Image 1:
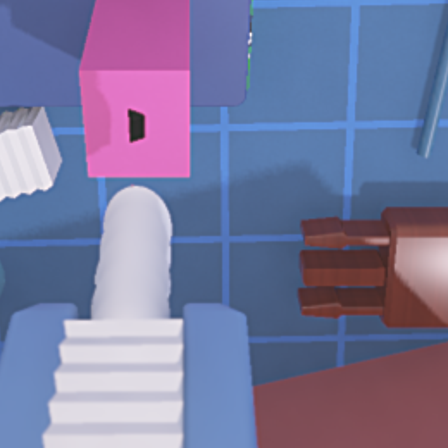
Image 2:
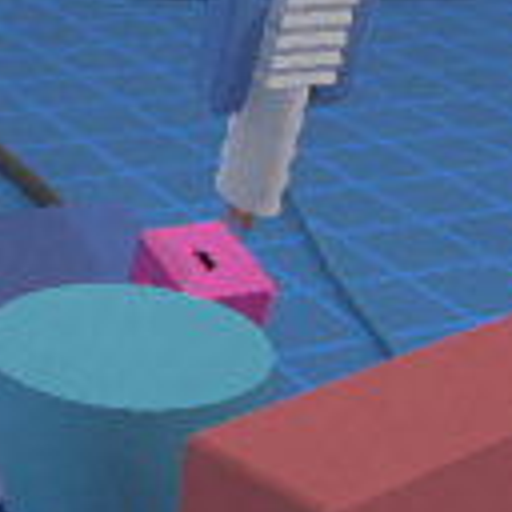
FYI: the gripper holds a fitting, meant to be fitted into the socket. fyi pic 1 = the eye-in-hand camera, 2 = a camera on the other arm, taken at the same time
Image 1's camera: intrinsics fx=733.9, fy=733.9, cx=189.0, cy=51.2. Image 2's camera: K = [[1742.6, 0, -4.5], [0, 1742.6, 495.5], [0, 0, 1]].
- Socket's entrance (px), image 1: (137, 126)
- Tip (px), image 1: (139, 202)
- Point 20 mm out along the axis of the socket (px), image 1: (126, 226)
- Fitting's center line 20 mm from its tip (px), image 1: (130, 316)
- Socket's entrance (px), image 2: (205, 260)
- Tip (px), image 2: (240, 224)
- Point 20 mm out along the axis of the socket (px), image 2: (234, 153)
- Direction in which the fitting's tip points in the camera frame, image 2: [-0.12, 0.77, 0.63]
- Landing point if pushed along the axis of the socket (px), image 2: (224, 278)
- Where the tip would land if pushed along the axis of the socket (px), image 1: (143, 153)
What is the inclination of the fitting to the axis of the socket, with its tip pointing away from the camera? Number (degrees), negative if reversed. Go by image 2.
-3.6
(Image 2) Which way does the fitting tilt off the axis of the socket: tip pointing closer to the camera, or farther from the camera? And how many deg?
3.6 degrees closer
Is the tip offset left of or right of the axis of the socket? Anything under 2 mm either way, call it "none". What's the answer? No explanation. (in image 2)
Right
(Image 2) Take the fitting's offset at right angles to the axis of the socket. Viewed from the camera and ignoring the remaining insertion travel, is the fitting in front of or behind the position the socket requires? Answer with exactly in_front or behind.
in_front
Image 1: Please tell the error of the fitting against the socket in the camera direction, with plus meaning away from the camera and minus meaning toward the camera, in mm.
+4.9 mm
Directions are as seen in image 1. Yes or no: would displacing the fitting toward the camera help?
Yes
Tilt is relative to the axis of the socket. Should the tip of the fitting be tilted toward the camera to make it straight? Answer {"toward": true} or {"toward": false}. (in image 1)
{"toward": true}
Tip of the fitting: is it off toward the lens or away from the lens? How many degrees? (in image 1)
Away from the lens, 4.1°
